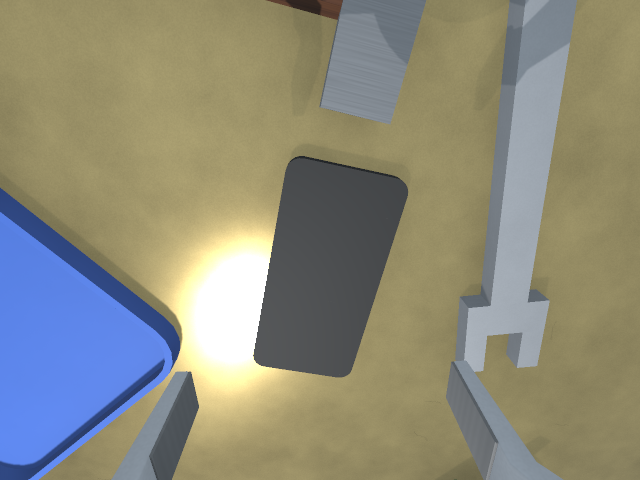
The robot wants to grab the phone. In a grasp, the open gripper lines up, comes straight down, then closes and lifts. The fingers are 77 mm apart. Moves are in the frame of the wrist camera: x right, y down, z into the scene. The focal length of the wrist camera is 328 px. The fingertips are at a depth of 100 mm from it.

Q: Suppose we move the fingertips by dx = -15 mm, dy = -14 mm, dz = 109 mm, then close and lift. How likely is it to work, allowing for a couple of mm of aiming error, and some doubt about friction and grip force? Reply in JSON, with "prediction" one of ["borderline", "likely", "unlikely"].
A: {"prediction": "unlikely"}

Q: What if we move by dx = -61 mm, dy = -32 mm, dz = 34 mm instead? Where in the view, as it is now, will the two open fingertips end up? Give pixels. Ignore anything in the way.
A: [76, 273] and [266, 267]

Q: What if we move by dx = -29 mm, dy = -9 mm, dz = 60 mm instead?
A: [181, 314] and [339, 309]

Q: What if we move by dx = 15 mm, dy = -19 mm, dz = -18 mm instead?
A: [229, 346] and [539, 335]

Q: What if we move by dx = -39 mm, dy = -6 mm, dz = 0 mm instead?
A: [66, 371] and [320, 361]
